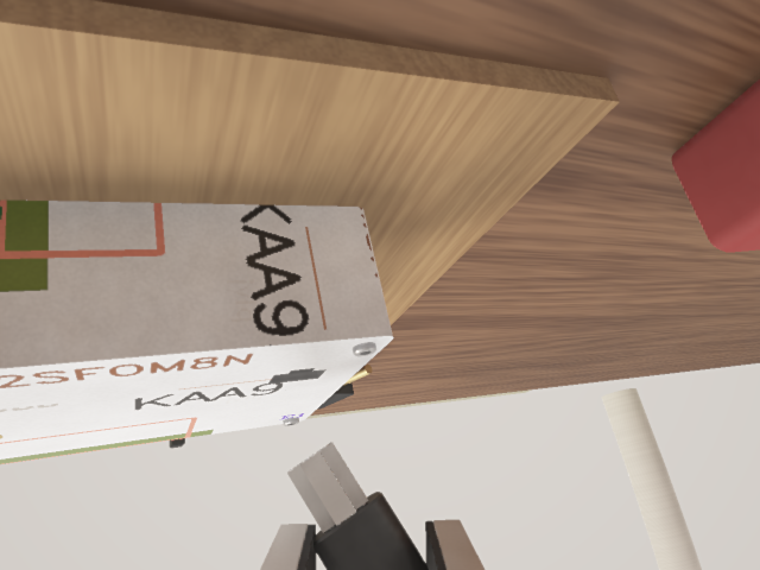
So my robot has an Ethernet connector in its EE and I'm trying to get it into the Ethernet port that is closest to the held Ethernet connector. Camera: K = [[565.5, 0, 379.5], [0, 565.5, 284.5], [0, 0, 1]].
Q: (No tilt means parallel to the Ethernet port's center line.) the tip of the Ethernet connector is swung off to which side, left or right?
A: left
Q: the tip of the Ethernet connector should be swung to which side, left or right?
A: right
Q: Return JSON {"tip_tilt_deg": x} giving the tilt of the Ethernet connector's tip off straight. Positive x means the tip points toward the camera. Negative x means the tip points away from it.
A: {"tip_tilt_deg": 7.9}
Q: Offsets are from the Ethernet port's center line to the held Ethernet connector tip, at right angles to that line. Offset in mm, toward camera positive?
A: -3.4 mm
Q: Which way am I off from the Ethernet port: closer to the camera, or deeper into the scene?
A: Deeper into the scene.
